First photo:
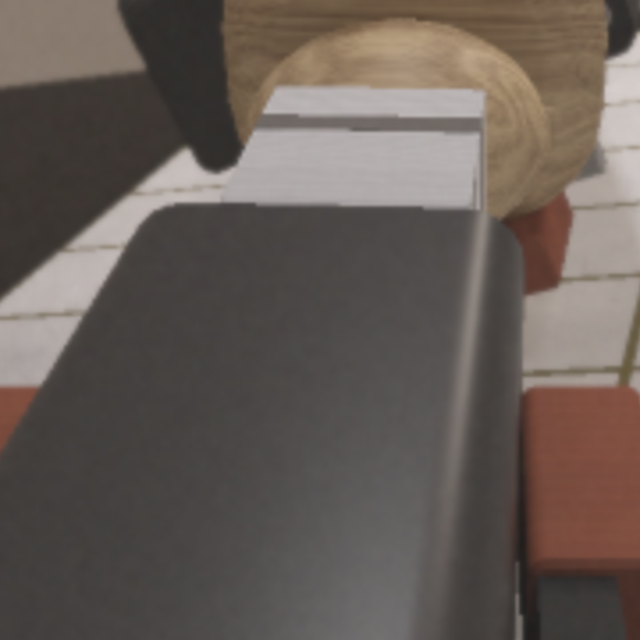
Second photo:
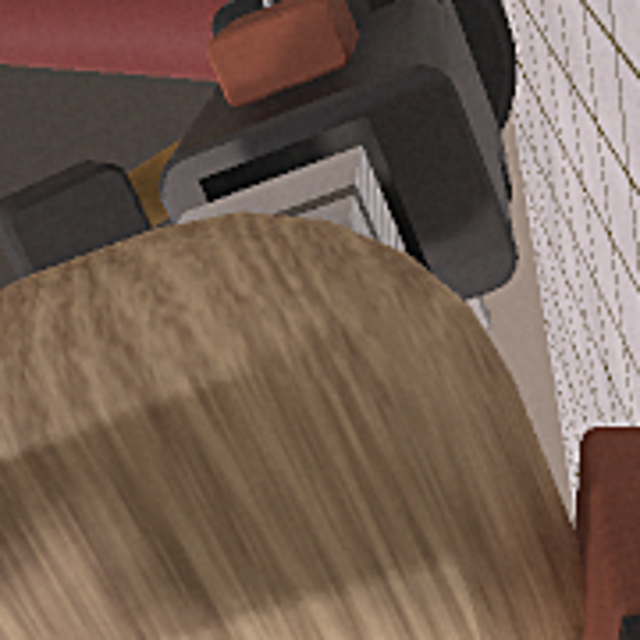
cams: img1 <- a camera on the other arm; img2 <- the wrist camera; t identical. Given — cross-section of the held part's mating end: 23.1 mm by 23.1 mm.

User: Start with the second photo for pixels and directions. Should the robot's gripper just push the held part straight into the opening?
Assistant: Yes. It's lined up and straight, so slide it straight in.

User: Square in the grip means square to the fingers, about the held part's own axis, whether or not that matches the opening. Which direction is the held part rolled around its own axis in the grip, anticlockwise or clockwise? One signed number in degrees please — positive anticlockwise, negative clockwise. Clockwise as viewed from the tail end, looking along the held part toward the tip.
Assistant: 21
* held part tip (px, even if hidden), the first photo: [349, 312]
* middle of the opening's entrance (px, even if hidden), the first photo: [329, 380]
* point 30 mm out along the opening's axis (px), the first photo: [371, 224]
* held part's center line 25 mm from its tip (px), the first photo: [380, 198]
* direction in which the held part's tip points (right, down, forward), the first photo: [-0.05, 0.49, -0.87]
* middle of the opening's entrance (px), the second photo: [317, 229]
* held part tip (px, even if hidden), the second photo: [310, 260]
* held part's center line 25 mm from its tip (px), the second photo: [292, 342]
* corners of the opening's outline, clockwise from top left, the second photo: [197, 179], [366, 115], [433, 277], [271, 335]
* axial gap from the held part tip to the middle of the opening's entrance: 11.6 mm
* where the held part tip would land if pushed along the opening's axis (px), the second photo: [317, 230]
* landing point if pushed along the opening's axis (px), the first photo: [331, 380]

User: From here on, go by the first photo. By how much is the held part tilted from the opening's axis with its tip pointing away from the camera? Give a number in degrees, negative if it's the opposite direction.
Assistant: 0

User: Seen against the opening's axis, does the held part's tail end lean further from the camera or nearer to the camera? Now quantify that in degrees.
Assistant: 0°
